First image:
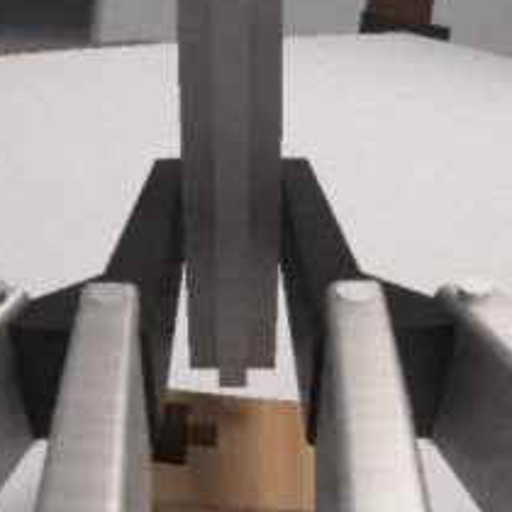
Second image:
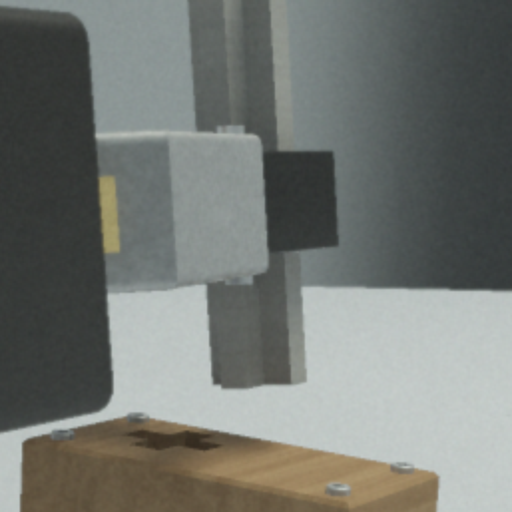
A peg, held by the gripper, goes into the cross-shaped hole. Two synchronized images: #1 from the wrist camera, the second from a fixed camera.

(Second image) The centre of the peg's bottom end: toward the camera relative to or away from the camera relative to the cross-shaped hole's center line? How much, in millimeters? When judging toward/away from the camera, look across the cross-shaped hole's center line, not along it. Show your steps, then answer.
The second image: tip at (259, 383), cross-shaped hole at (172, 440)
The first image: tip at (232, 361), cross-shaped hole at (172, 431)
Let g be the gap along the axis, d the offset away from the second image's camera, and s the offset to the right in the second image
s ≈ 16.5 mm
In the second image it looks 12.2 mm out along the axis: 0.98 g + 0.21 d = 12.2
In the first image it looks 11.3 mm across the axis (right is positive): -0.55 d + 0.84 s = 11.3
Solving: g = 11.5 mm, d = 4.7 mm
Answer: 4.7 mm away
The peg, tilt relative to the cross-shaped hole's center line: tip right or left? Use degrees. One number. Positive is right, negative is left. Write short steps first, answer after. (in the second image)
Tip at (259, 383)
50 mm back along its center line: (244, 130)
If it were straight, that would be at (274, 130)
The difference has a component of 30.2 px left
At about 5.14 px/mm, that's 30.2 / 5.14 = 5.9 mm
Its back end leans asin(5.9 / 50) = 7° that way, so its tip points right
Answer: 7
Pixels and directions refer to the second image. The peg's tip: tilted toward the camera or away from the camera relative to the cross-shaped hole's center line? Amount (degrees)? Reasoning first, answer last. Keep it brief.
If it were straight, the peg would be seen about 80° from end-on
It's seen about 84° from end-on
Its back end leans 84 - 80 = 4° away from the camera, so its tip points toward the camera
Answer: 4° toward
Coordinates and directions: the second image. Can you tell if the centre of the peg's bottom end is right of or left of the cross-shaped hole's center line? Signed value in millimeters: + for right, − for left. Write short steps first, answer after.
Tip at (259, 383), cross-shaped hole at (172, 440)
Gap along the axis ≈ 11.6 mm
Pushed straight in, it lands at (255, 439)
Its miss has a component of 82.8 px right
Scale that way ≈ 5.01 px/mm
Offset = 82.8 / 5.01 = 16.5 mm
Answer: 16.5
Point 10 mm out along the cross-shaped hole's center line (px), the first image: (176, 398)
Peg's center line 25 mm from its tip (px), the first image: (232, 263)
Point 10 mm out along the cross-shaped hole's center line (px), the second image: (175, 390)
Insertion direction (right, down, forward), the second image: [-0.08, 0.97, 0.23]
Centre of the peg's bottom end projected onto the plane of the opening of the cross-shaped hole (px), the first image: (225, 399)
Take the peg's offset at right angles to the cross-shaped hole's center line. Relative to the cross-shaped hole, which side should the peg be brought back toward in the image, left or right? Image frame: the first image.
Left
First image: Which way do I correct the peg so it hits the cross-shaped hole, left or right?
left
